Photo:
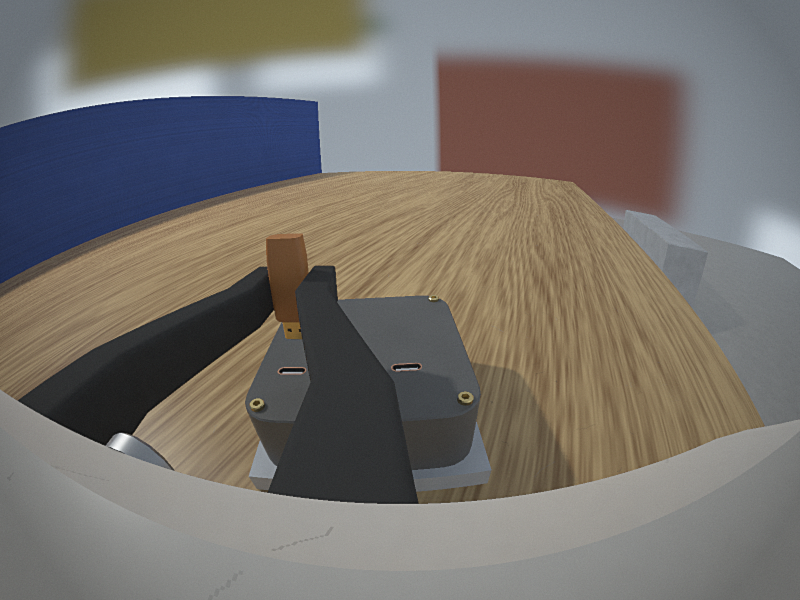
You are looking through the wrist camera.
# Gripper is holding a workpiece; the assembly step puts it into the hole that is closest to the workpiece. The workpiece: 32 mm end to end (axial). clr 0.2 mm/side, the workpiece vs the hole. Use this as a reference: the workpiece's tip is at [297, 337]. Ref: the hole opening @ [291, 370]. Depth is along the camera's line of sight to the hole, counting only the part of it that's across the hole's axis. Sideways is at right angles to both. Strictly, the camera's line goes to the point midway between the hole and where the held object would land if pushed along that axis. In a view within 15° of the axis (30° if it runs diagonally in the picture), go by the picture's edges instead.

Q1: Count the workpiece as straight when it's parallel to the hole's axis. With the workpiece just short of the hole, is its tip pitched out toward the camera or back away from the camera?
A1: Out toward the camera
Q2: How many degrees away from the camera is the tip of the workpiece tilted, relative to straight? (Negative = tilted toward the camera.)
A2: -2°
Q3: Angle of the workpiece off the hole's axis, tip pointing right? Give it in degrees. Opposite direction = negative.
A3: -2
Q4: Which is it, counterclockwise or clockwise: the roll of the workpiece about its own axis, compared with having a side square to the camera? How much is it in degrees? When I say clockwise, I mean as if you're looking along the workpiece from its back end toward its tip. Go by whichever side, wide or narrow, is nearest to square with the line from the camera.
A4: clockwise, 21 degrees
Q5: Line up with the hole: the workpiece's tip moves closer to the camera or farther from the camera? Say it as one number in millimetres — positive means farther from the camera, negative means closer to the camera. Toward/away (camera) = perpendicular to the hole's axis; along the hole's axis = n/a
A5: -2.6
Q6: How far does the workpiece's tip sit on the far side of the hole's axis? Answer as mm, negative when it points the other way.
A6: 2.6
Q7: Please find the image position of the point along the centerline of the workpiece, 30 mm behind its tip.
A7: [285, 242]
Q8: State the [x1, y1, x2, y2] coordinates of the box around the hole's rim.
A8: [278, 368, 305, 373]
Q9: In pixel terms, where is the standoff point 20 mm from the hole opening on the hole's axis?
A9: [278, 315]
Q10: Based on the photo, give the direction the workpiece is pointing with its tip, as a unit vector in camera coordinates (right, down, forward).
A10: [0.00, 0.92, 0.38]
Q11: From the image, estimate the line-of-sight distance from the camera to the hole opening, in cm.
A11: 10.6 cm
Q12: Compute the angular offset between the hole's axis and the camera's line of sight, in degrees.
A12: 54 degrees
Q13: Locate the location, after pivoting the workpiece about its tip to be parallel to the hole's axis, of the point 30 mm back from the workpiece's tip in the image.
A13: [280, 243]
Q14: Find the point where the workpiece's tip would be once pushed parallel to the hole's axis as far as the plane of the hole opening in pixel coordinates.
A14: [303, 363]
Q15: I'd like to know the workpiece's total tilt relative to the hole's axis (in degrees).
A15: 3 degrees
